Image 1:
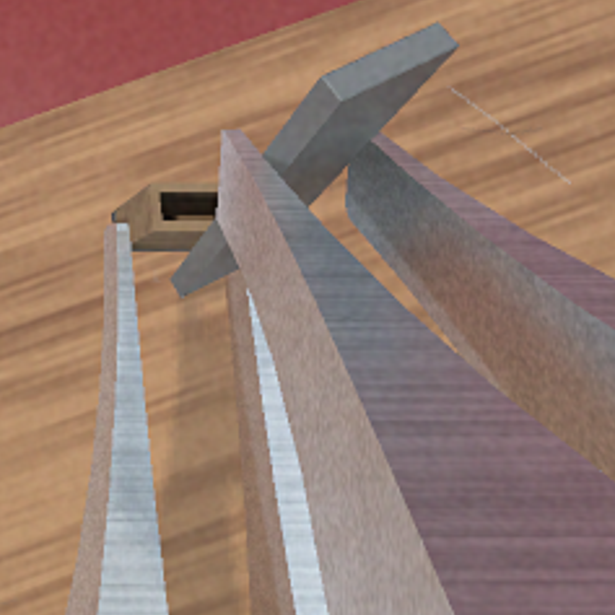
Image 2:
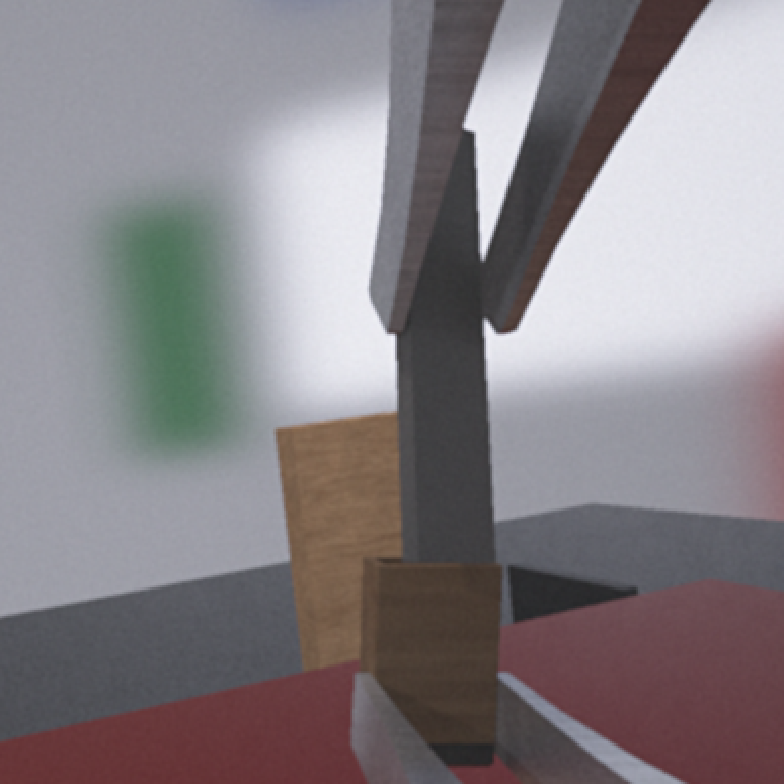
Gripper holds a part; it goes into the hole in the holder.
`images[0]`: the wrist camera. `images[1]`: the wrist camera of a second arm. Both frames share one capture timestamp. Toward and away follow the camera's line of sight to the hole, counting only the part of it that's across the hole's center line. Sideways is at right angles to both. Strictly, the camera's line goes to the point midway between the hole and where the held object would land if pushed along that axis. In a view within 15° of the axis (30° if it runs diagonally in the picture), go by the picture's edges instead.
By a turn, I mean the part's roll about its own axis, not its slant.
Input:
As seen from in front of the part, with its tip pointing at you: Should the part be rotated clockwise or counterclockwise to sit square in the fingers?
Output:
counterclockwise
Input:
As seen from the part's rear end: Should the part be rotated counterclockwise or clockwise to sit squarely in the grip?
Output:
clockwise
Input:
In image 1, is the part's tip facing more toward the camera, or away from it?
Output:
away
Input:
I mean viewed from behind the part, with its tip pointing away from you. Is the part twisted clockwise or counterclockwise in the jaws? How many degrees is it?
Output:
counterclockwise, 24°
